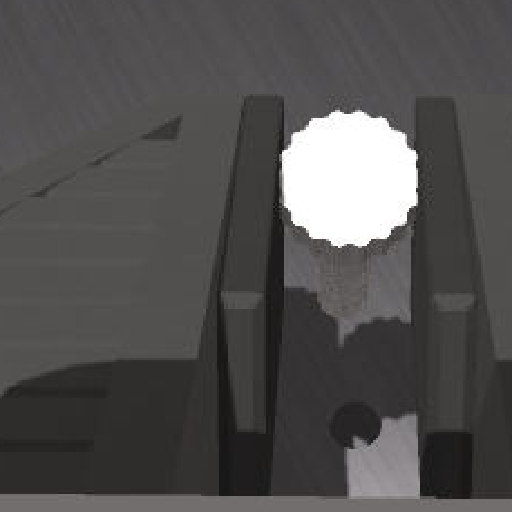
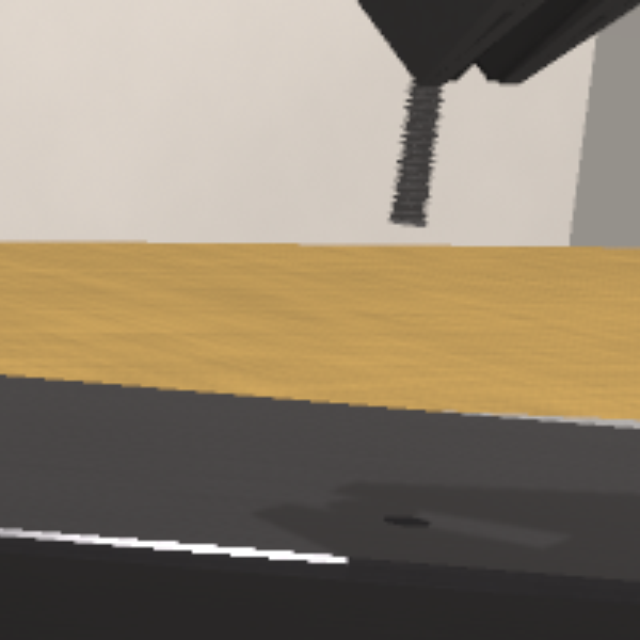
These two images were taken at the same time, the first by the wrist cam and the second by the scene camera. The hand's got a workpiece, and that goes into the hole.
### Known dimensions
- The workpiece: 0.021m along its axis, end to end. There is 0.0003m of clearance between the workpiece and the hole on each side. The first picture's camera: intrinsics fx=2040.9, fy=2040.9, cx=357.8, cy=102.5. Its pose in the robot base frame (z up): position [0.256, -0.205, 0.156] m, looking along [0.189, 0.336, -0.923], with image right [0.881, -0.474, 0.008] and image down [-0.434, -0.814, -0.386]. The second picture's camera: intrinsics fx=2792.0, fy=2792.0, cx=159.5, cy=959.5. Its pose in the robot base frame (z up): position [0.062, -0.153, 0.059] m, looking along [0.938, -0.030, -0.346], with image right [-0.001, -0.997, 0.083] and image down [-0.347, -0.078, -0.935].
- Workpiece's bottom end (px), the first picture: (342, 295)
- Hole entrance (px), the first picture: (355, 422)
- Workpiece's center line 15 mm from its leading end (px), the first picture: (346, 217)
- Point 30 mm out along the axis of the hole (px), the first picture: (359, 291)
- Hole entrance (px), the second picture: (406, 521)
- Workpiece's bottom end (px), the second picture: (407, 223)
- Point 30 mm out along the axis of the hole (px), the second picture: (454, 112)
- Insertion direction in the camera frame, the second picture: [-0.08, 0.93, 0.35]
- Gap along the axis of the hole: 21.9 mm
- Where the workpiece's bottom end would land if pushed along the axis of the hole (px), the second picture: (374, 518)
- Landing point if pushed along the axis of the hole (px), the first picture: (342, 390)

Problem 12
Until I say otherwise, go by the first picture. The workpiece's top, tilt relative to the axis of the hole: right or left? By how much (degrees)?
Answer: 1° right

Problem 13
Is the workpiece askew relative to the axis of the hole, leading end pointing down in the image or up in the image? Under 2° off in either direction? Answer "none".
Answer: none

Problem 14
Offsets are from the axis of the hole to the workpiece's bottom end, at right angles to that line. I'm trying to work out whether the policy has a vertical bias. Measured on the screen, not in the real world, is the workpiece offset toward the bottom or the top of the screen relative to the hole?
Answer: Top

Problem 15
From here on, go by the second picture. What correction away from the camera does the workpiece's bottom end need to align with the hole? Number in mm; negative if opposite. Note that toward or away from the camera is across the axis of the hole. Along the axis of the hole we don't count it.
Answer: 0.0
